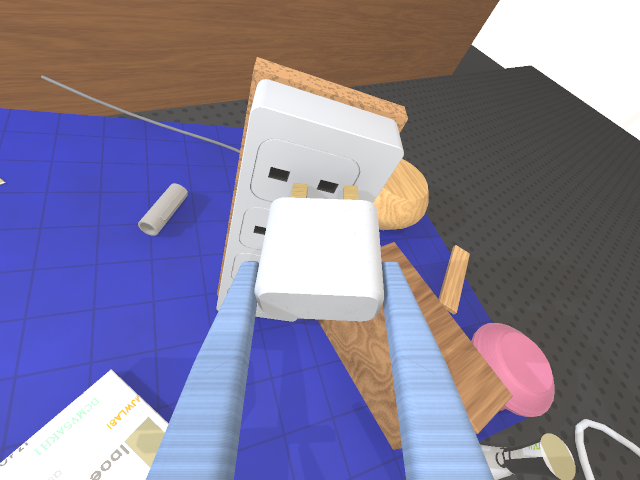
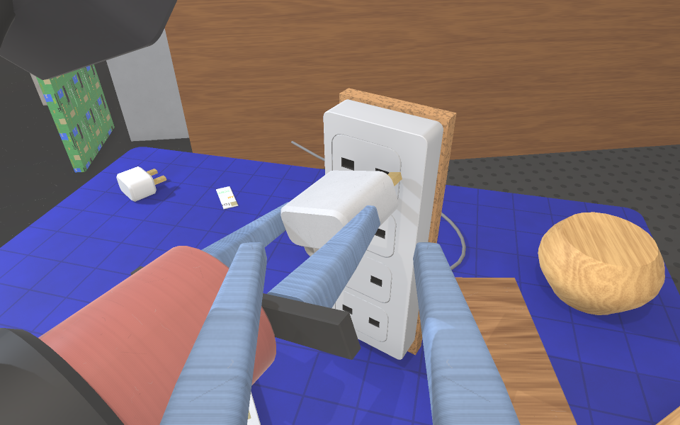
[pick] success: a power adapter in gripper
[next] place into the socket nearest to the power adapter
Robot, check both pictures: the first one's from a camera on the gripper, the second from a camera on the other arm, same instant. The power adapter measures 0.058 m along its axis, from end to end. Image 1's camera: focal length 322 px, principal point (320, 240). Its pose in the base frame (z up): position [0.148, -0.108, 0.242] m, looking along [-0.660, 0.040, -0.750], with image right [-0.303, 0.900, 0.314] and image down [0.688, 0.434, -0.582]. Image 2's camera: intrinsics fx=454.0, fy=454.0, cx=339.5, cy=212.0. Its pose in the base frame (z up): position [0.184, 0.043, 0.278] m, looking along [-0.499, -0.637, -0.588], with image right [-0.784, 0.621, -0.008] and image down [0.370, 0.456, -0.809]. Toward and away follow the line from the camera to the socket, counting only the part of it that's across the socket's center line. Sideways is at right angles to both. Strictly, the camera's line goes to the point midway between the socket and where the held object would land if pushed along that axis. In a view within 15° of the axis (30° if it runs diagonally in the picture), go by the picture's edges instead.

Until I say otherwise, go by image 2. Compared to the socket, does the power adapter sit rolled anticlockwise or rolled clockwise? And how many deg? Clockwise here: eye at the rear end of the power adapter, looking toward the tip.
18° anticlockwise

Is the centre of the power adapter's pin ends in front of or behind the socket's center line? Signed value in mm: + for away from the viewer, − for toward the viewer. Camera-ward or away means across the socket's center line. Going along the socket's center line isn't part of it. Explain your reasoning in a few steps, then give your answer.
Image 2: tip at (379, 174), socket at (364, 169)
Image 1: tip at (325, 187), socket at (303, 180)
Let g be the gap along the axis, d the offset away from image 2's camera, and s the offset downward in image 2
s ≈ 7.6 mm
In image 2 it looks -4.4 mm out along the axis: 0.67 g + 0.75 d - 0.02 s = -4.4
In image 1 it looks 9.7 mm across the axis (right is positive): -0.8 d + 0.61 s = 9.7
Solving: g = 0.7 mm, d = -6.3 mm
So: -6.3

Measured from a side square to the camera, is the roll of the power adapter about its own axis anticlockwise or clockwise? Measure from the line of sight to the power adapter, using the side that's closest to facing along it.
clockwise

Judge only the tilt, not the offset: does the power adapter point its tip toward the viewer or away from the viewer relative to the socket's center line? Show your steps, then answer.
If it were straight, the power adapter would be seen about 41° from end-on
It's seen about 43° from end-on
Its rear end leans 43 - 41 = 2° away from the viewer, so its tip points toward the viewer
So: toward

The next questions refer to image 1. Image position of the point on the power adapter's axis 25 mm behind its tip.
(322, 231)

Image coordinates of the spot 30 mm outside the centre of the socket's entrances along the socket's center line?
(300, 234)

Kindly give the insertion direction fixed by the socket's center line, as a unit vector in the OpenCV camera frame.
[0.00, -0.79, 0.61]

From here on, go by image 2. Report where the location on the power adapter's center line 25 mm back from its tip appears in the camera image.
(353, 197)

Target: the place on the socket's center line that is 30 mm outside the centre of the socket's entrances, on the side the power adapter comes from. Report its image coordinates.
(334, 194)

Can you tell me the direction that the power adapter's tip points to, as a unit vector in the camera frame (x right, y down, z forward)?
[0.58, -0.51, 0.64]

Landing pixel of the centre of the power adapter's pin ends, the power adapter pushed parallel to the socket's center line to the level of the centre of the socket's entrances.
(380, 174)

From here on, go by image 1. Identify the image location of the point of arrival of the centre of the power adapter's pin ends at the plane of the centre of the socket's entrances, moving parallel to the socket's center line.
(325, 185)

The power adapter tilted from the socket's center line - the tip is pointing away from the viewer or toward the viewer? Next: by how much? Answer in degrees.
1° toward

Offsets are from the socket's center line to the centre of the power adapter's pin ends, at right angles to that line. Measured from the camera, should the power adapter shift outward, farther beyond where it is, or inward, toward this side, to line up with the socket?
Inward

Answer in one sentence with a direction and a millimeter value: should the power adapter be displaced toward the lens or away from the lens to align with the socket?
It should be displaced 2.7 mm toward the lens.
